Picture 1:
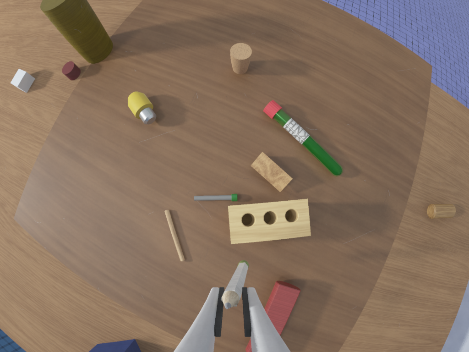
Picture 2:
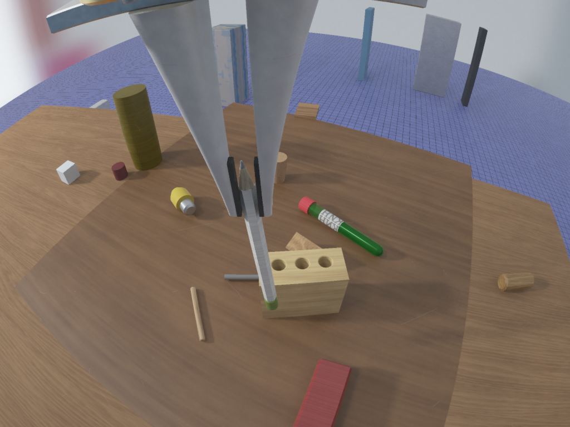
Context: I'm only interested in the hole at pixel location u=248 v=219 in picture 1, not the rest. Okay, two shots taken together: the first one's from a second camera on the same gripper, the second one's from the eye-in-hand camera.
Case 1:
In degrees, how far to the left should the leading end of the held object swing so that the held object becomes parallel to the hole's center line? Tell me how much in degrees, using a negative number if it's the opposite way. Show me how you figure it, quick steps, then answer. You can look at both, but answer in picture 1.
Leading end at (243, 265)
50 mm back along its center line: (238, 277)
If it were straight, that would be at (247, 282)
The difference has a component of 8.7 px to the left
At about 1.82 px/mm, that's 8.7 / 1.82 = 4.8 mm
Its tail end leans asin(4.8 / 50) = 6° that way, so its leading end points to the right
So: 6

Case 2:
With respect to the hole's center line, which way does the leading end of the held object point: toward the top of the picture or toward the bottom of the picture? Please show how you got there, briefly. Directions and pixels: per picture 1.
Leading end at (243, 265)
50 mm back along its center line: (238, 277)
If it were straight, that would be at (247, 282)
The difference has a component of 4.7 px toward the top of the picture
At about 1.71 px/mm, that's 4.7 / 1.71 = 2.7 mm
Its tail end leans asin(2.7 / 50) = 3° that way, so its leading end points toward the bottom of the picture
So: Down

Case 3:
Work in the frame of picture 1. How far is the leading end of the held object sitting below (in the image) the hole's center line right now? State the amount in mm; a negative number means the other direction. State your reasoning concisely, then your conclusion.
Leading end at (243, 265), hole at (248, 219)
Gap along the axis ≈ 1.5 mm
Pushed straight in, it lands at (243, 264)
Its miss has a component of 44.9 px toward the bottom of the picture
Scale that way ≈ 1.32 px/mm
Offset = 44.9 / 1.32 = 34.0 mm
So: 34.0

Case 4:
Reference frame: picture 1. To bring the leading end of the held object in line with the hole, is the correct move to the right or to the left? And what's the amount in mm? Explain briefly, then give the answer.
Leading end at (243, 265), hole at (248, 219)
Gap along the axis ≈ 1.5 mm
Pushed straight in, it lands at (243, 264)
Its miss has a component of 4.8 px to the left
Scale that way ≈ 1.34 px/mm
Offset = 4.8 / 1.34 = 3.6 mm
So: 3.6 mm right
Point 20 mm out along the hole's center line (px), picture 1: (250, 220)
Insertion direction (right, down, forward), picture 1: [-0.01, 0.15, 0.99]
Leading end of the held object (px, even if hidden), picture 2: (272, 305)
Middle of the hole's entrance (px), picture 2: (278, 264)
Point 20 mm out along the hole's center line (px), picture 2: (278, 246)
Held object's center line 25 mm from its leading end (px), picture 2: (267, 283)
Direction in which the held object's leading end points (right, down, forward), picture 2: [0.09, 0.75, 0.66]
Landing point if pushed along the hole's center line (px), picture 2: (272, 307)

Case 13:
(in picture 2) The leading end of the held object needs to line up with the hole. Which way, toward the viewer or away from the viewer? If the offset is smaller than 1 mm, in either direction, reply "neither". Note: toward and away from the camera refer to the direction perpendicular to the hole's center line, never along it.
Away

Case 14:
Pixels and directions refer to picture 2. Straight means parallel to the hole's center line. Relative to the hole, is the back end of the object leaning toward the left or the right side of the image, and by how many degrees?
Toward the left side, 5 degrees
